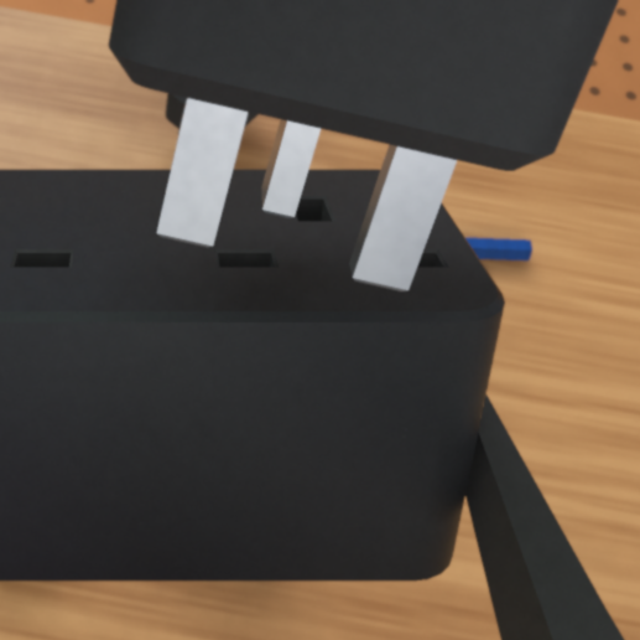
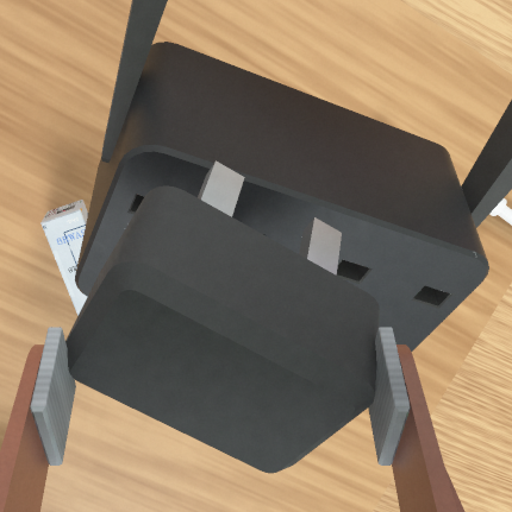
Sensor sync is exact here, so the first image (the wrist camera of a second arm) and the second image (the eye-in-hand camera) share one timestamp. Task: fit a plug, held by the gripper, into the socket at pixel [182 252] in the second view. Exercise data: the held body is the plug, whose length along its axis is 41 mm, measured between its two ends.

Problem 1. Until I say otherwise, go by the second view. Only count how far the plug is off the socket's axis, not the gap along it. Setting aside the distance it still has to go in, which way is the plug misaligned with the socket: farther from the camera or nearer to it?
Nearer
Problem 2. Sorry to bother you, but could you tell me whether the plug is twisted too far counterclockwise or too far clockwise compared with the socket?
Clockwise
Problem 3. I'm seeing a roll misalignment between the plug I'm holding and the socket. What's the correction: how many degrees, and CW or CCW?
5° CCW
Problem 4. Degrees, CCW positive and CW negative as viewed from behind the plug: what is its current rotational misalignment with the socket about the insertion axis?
-5°
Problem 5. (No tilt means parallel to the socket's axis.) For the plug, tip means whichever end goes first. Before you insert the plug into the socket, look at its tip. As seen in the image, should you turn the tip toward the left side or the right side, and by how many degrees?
The left side, 11 degrees
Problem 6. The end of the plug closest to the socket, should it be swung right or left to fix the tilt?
It should be swung left.
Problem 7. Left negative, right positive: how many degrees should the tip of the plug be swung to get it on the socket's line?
-11°
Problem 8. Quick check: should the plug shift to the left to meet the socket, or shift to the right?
It should shift to the left.
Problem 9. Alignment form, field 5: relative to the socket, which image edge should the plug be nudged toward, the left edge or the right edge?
Left edge
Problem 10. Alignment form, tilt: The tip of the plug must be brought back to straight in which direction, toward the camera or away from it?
The tip must be brought back 3° toward the camera.
